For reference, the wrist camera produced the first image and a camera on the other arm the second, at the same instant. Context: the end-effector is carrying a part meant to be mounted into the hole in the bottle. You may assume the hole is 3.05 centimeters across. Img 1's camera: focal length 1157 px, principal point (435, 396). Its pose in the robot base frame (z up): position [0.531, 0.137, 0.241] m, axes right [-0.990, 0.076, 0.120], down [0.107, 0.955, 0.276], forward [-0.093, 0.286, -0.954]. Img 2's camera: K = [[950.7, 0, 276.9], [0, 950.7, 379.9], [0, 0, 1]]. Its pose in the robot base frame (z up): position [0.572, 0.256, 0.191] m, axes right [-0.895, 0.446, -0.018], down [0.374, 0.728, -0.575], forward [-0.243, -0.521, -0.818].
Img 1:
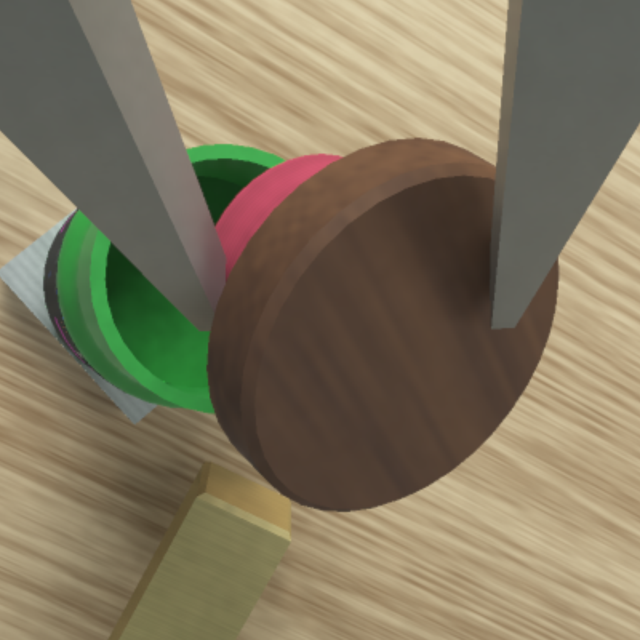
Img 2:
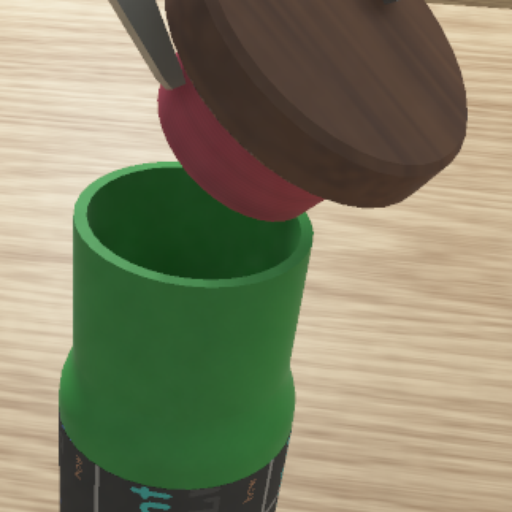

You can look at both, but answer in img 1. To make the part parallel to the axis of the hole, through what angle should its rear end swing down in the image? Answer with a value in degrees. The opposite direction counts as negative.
-25.7
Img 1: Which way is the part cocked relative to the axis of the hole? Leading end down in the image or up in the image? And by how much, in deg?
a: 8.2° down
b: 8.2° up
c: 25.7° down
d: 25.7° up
d
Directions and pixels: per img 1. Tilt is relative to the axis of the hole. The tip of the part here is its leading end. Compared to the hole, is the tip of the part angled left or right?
Left.
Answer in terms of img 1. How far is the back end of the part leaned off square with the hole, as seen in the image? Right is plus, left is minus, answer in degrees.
19.2°
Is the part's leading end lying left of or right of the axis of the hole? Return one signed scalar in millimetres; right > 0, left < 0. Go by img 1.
6
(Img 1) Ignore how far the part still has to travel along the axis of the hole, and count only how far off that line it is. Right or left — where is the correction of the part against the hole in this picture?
Left
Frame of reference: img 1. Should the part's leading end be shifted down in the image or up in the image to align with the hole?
down
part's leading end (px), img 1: (301, 260)
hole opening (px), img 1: (230, 280)
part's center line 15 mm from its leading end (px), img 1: (373, 317)
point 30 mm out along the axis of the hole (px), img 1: (285, 277)
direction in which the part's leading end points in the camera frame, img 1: [-0.60, -0.49, 0.63]
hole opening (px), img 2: (195, 218)
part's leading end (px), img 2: (242, 138)
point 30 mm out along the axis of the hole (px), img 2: (215, 5)
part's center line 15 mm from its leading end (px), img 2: (306, 69)
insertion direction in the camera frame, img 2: [-0.14, 0.76, 0.63]
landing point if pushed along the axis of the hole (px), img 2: (233, 207)
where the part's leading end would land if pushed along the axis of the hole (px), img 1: (280, 263)
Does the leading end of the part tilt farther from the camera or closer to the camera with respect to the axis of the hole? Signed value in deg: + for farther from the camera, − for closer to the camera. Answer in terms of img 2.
19.1
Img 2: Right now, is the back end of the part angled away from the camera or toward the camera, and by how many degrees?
Toward the camera, 19.1 degrees
